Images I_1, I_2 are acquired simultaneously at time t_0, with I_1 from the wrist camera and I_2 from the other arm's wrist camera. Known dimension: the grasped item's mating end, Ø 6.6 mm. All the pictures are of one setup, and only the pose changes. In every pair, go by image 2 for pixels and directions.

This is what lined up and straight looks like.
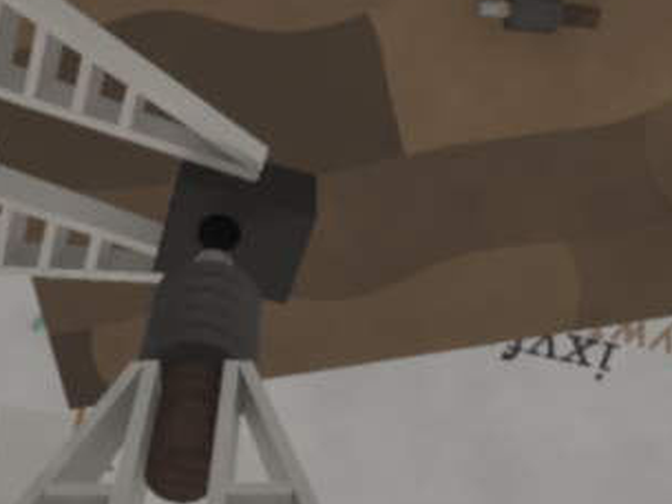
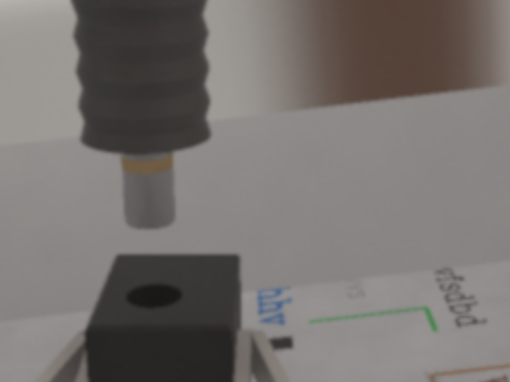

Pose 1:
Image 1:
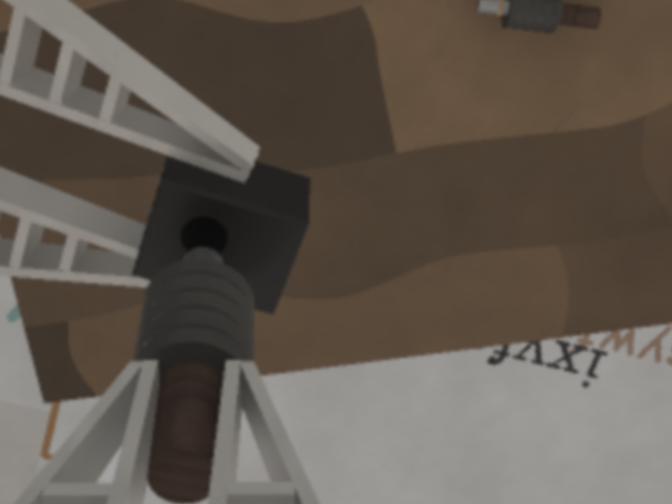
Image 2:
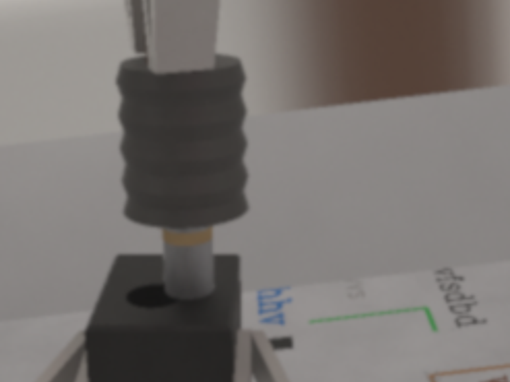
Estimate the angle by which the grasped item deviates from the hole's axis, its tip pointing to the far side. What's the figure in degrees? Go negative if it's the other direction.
-2.5

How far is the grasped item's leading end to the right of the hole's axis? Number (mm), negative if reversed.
4.8

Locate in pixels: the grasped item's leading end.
[189, 290]

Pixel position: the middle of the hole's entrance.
[154, 295]

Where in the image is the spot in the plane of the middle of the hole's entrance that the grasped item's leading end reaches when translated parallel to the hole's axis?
[189, 292]
